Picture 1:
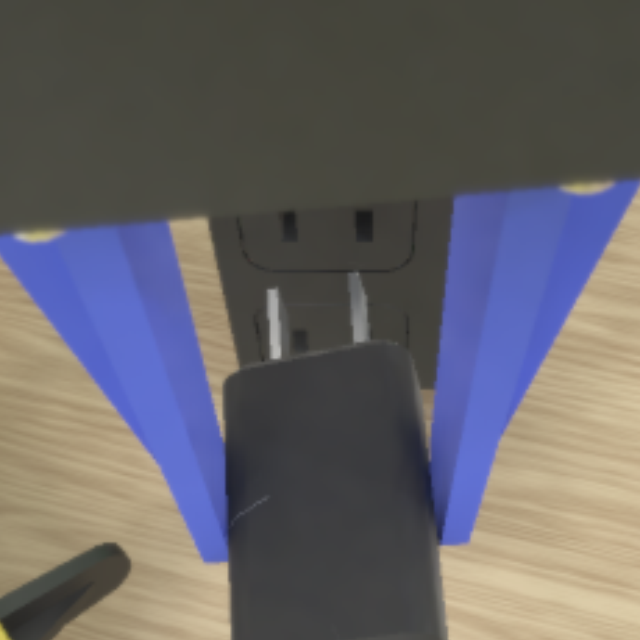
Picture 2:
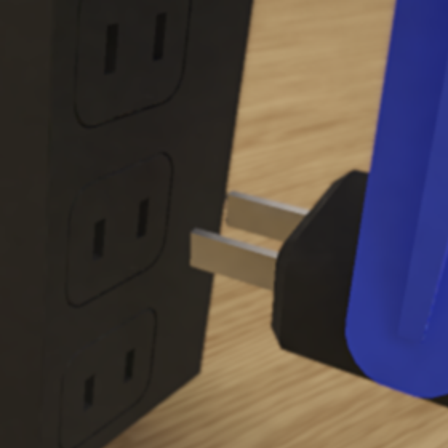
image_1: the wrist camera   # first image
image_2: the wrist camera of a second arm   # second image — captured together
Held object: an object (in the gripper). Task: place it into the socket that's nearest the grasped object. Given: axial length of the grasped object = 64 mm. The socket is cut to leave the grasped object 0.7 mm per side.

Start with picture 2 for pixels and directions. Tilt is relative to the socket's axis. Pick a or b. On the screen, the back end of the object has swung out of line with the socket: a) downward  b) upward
b
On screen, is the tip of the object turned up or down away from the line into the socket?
down
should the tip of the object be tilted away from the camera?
yes
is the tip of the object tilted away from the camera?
no
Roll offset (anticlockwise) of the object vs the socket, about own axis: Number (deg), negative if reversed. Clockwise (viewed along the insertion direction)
11
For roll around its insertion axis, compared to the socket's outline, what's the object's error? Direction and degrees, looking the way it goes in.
Counterclockwise 11°
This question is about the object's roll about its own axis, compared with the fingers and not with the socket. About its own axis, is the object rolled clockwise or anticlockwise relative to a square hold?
anticlockwise
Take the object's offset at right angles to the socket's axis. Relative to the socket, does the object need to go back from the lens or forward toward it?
Back from the lens, 3.7 mm.
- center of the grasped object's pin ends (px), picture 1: [316, 291]
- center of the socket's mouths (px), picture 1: [326, 226]
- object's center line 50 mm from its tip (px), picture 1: [338, 589]
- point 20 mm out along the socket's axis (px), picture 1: [320, 329]
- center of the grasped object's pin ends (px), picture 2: [209, 226]
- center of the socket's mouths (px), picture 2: [121, 229]
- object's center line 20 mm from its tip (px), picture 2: [329, 260]
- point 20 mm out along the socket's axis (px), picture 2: [216, 267]
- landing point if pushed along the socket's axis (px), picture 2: [122, 194]
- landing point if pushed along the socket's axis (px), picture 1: [321, 196]
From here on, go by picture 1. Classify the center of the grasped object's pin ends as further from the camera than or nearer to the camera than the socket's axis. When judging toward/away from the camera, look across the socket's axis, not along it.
nearer
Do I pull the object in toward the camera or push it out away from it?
Push it out away from the camera, 6.9 mm.
